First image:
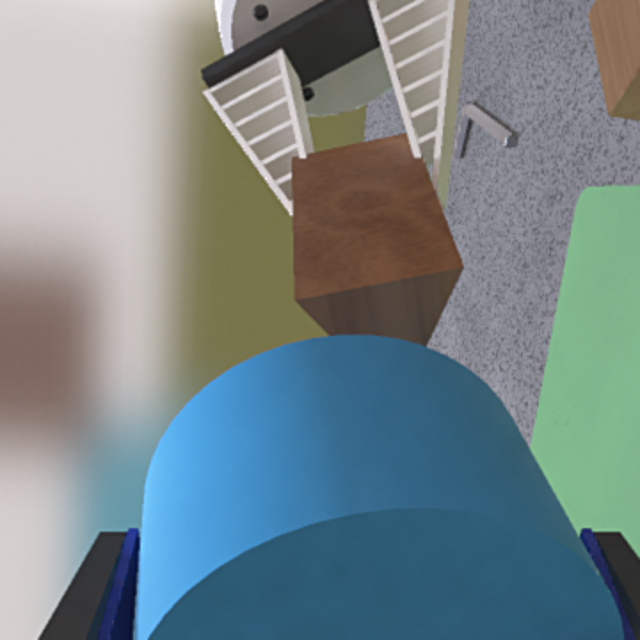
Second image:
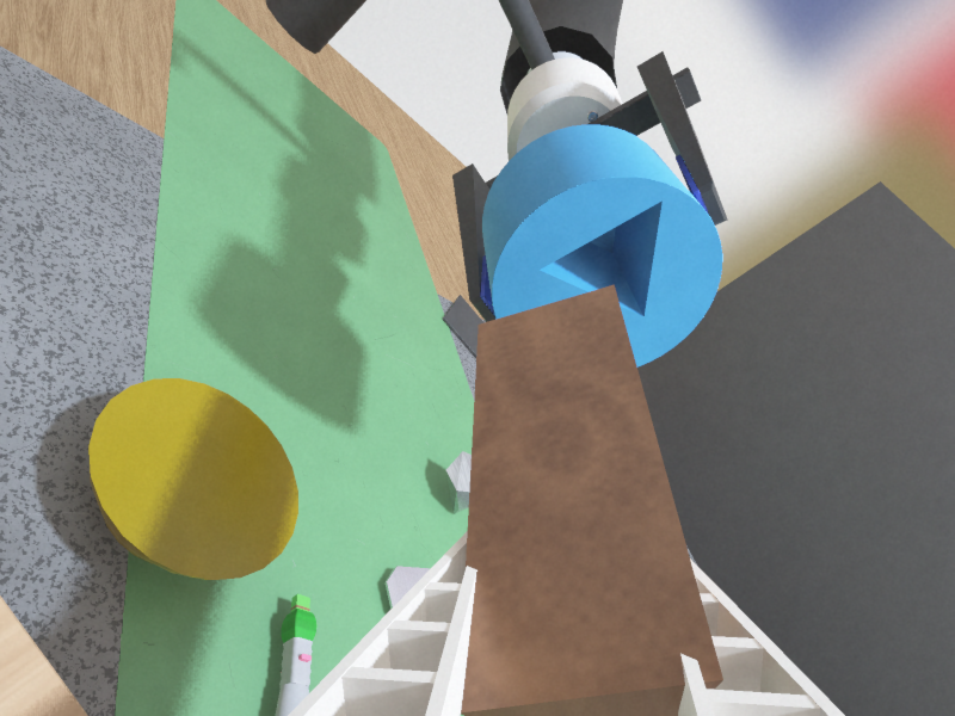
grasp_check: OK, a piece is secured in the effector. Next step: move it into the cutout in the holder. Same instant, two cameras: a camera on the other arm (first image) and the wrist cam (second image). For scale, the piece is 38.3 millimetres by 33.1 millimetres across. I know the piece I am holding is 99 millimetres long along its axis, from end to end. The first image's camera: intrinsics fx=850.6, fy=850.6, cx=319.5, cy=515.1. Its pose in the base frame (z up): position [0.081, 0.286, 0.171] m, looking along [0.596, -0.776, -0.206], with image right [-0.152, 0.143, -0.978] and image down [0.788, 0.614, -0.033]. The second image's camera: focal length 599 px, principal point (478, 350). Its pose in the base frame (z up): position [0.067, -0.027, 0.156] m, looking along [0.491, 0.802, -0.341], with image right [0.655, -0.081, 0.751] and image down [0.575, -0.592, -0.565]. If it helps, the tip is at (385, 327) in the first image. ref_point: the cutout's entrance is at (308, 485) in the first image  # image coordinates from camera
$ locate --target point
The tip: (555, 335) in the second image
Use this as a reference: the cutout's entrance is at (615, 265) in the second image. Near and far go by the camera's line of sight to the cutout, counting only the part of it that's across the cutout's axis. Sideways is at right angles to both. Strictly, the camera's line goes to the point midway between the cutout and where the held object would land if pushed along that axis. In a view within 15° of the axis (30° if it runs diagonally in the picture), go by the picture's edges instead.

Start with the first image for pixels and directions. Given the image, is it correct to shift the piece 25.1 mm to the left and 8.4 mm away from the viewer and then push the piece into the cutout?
Not yet. Swing the piece's rear end 5.1 deg to the left, pivoting on its tip. Twist it 11.2 deg anticlockwise, as seen from its rear end. Then make that move, and guide it straight in.
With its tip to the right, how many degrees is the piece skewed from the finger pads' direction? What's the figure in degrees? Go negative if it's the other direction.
+4.1
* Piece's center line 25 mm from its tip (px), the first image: (376, 280)
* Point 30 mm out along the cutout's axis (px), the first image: (294, 409)
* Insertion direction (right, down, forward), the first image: [0.12, 0.61, -0.78]
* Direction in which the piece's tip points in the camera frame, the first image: [0.03, 0.65, -0.76]
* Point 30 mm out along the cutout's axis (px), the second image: (639, 315)
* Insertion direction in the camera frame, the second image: [-0.06, -0.61, 0.79]
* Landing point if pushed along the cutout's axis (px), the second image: (536, 266)
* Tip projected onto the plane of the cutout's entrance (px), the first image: (421, 417)
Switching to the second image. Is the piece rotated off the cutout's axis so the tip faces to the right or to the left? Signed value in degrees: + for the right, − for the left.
+5.0
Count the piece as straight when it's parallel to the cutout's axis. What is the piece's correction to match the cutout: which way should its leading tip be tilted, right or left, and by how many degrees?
Left, 5.0 degrees
